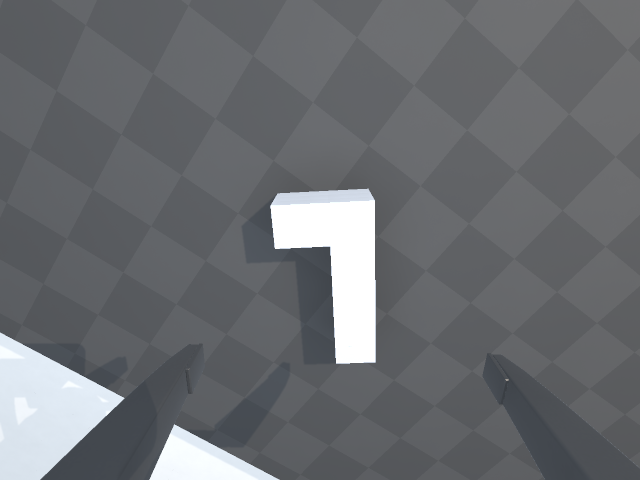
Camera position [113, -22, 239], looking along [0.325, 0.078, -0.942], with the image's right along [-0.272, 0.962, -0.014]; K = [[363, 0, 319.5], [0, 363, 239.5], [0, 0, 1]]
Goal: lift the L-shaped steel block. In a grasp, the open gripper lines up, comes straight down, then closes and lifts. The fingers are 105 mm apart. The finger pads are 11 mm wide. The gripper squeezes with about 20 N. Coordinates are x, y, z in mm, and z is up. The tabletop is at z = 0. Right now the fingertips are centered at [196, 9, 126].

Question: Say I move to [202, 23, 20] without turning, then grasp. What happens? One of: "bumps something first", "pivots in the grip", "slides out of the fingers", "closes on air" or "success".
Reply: success

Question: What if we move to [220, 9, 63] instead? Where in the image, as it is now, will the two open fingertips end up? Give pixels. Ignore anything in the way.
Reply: [232, 319] and [419, 325]

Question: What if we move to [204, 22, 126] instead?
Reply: [236, 380] and [509, 389]

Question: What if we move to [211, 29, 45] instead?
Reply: [274, 298] and [449, 303]

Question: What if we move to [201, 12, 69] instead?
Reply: [242, 295] and [441, 301]

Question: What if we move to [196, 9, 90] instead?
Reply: [228, 305] and [452, 313]

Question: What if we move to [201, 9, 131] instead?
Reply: [196, 377] and [483, 386]

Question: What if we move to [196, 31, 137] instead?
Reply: [256, 389] and [555, 399]
